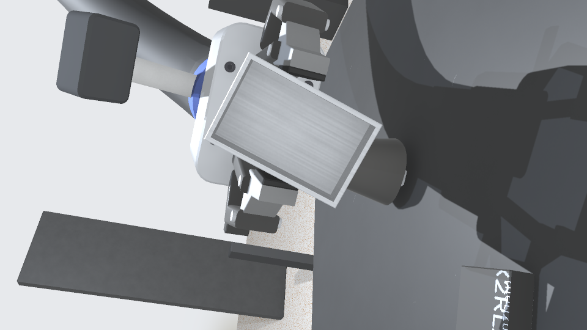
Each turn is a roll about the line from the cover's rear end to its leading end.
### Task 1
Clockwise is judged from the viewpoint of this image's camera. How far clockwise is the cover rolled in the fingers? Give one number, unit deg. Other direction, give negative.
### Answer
15
